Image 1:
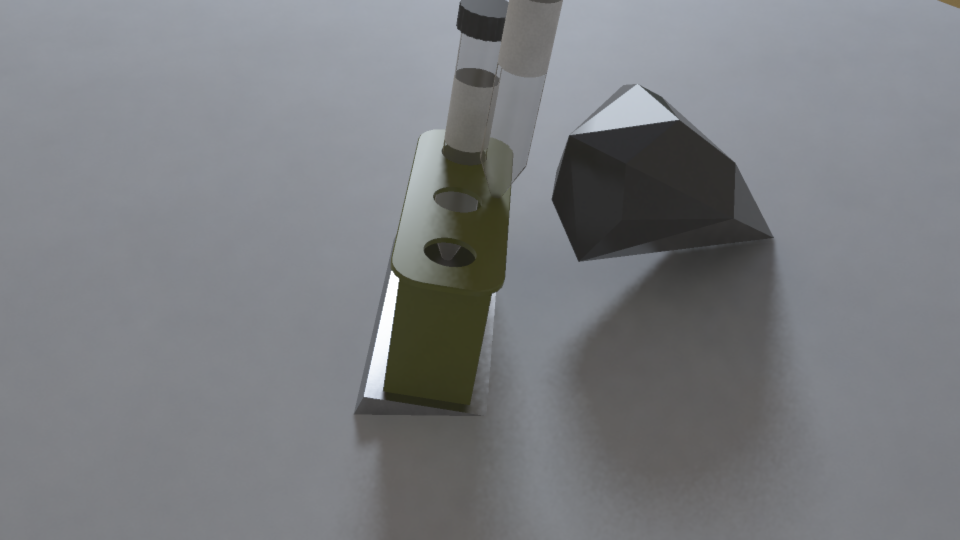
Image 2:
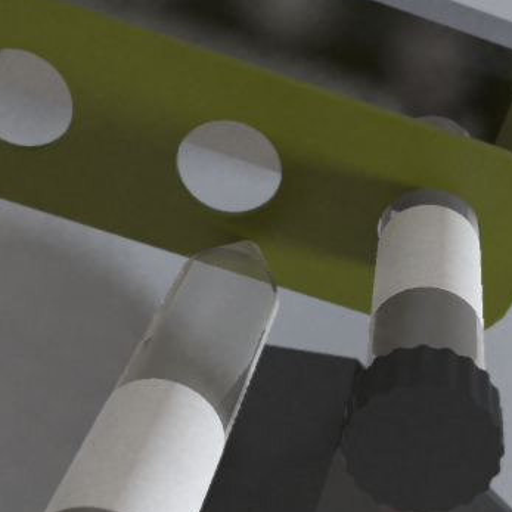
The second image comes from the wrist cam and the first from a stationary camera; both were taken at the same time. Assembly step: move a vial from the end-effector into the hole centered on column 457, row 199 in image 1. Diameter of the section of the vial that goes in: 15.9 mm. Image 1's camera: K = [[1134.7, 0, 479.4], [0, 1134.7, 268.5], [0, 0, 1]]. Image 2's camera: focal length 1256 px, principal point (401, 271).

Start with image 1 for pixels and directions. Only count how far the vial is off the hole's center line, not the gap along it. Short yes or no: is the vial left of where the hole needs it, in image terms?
No
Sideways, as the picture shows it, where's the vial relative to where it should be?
Too far right
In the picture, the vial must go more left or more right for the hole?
More left
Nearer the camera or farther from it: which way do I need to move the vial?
Nearer the camera.
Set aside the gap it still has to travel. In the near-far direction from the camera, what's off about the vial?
It's too far from the camera.
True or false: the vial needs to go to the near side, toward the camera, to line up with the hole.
True
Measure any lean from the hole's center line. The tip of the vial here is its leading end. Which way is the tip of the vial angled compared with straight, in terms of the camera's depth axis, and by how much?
Away from the camera, 5°
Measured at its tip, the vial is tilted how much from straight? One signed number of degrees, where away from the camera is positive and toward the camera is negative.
+5°
